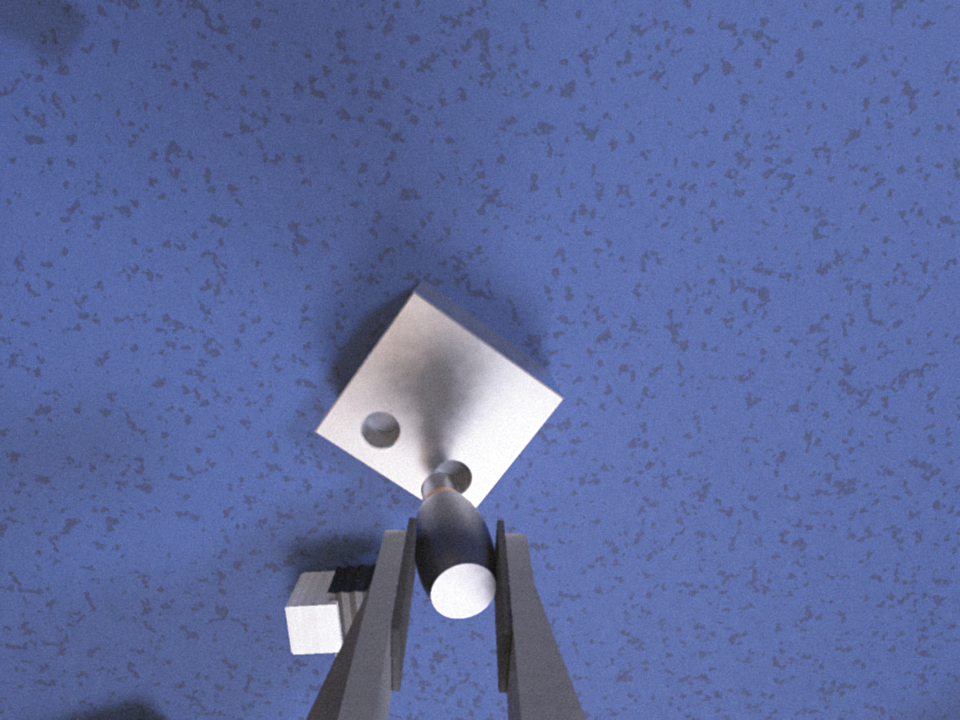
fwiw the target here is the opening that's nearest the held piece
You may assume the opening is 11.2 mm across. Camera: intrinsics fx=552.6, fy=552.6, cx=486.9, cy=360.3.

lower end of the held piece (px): [438, 487]
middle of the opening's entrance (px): [453, 478]
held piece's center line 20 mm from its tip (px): [448, 528]
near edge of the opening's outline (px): [454, 461]
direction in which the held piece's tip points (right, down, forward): [-0.21, -0.31, 0.93]
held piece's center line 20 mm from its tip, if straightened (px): [434, 524]
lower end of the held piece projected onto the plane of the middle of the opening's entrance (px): [439, 477]

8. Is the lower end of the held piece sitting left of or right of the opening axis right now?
left

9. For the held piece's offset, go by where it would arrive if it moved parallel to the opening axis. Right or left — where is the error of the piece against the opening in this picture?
Left

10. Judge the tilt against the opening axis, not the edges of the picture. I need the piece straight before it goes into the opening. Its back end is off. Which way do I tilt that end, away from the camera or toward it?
Toward the camera.

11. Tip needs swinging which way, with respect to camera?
Away from the camera.

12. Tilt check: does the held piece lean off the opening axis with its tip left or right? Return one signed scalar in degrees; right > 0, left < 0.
-11

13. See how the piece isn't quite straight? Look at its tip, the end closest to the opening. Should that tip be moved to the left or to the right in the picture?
Right
